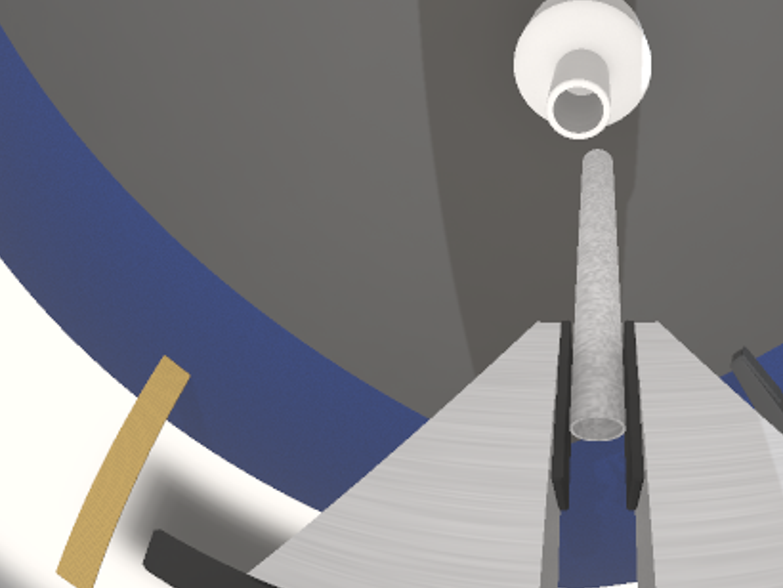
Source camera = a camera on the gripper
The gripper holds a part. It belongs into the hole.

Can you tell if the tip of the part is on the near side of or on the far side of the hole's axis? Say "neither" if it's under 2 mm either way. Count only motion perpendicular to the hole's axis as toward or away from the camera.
far side
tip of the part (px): (597, 162)
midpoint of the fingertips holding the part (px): (597, 345)
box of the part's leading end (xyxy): [582, 149, 612, 175]
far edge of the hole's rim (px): (577, 133)
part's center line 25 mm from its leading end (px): (597, 221)
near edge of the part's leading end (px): (598, 149)
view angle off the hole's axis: 23 degrees
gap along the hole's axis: 0.0182 m
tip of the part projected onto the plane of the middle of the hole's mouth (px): (597, 131)
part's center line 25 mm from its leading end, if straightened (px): (597, 221)
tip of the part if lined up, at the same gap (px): (575, 139)
